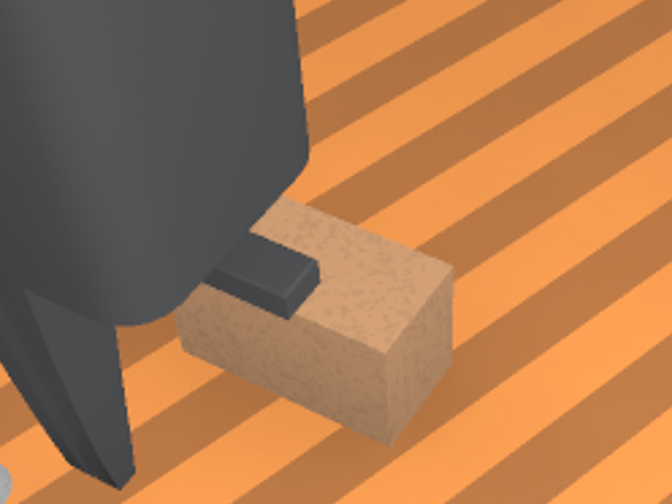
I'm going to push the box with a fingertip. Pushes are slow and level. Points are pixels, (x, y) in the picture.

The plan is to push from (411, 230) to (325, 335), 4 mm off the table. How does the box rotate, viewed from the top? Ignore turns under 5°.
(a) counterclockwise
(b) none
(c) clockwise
b
